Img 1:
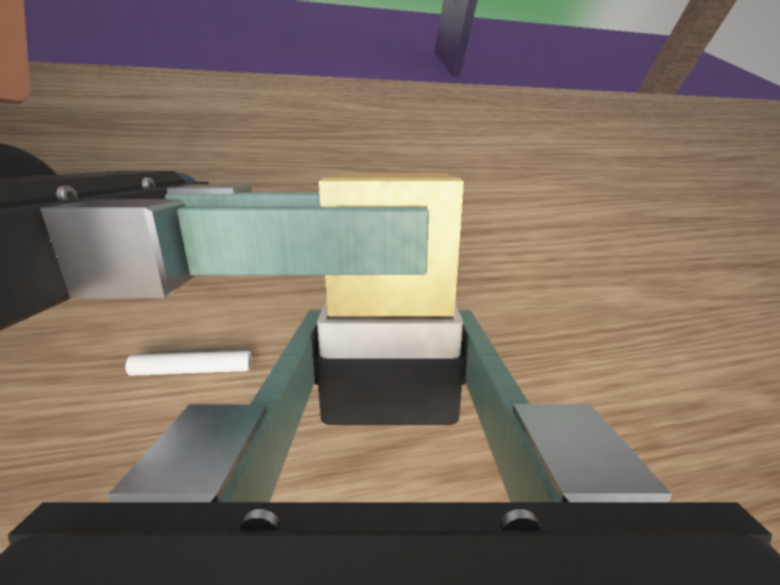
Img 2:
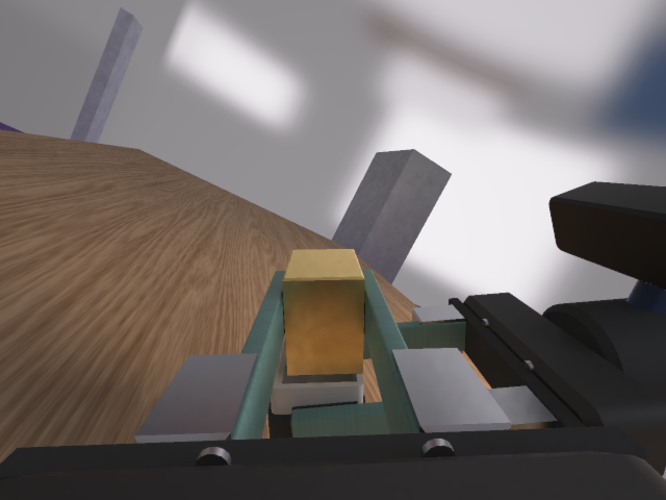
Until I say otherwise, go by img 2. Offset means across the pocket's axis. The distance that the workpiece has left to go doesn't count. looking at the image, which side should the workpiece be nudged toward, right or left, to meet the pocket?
left

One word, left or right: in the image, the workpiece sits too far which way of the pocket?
right
